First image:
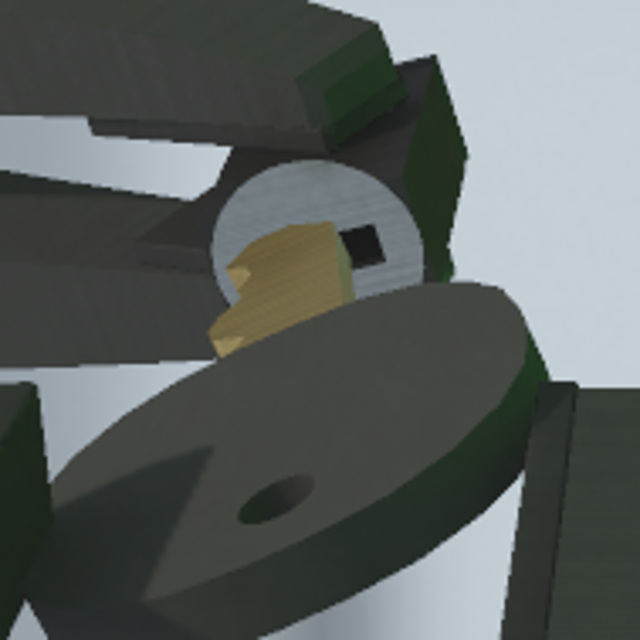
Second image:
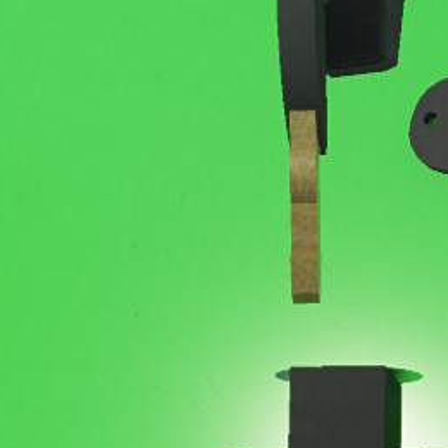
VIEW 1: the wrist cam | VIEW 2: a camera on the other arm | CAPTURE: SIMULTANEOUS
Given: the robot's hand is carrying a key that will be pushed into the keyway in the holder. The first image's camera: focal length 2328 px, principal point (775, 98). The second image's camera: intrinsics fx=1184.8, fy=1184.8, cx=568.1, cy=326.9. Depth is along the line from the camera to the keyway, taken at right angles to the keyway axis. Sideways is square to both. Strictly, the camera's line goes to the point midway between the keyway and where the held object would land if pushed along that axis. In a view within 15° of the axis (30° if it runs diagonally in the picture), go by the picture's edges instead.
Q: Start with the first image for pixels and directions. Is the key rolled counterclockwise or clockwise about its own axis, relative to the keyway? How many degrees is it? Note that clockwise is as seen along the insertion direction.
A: 7° counterclockwise

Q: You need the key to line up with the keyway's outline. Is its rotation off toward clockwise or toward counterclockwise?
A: It's off toward counterclockwise.

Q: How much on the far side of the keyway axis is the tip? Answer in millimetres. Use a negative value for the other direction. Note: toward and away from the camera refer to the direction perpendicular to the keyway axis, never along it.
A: -4

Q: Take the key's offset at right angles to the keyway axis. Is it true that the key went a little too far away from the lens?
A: No

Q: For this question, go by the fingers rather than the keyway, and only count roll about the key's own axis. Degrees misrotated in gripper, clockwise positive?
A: -22°

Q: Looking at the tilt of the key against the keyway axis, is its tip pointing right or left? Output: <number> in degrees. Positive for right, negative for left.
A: -7

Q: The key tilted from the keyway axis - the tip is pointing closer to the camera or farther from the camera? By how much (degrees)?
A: 10° farther

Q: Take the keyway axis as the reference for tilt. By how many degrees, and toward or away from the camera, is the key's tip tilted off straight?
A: 10 degrees, away from the camera.

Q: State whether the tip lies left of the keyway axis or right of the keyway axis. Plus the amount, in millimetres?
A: 3 mm left

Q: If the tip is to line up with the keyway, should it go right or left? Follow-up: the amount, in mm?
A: 3 mm right

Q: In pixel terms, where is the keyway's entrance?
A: (318, 257)

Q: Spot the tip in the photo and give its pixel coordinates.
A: (278, 251)

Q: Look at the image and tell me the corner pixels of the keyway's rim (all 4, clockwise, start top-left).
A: (249, 252), (373, 222), (387, 262), (263, 291)

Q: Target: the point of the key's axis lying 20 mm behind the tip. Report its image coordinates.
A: (284, 364)

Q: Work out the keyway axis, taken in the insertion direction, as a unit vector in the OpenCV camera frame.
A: [-0.03, -0.38, 0.93]

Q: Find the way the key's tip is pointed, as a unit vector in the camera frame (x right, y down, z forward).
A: [-0.22, -0.26, 0.94]

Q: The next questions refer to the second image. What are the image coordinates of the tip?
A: (305, 298)

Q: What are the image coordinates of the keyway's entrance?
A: (349, 376)

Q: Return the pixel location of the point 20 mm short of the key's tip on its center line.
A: (304, 127)

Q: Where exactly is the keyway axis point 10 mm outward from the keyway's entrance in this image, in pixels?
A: (351, 278)

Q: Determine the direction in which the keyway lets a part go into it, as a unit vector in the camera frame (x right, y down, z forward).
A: [0.02, 0.98, -0.18]

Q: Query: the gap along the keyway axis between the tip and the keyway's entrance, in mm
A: 8

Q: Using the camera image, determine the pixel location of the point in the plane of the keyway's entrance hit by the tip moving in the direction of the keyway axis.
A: (304, 377)

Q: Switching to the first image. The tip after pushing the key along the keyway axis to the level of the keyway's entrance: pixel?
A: (298, 199)

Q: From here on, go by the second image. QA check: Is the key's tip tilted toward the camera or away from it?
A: The tip is tilted 13° toward the camera.

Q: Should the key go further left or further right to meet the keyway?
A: right

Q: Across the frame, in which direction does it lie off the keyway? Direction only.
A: left
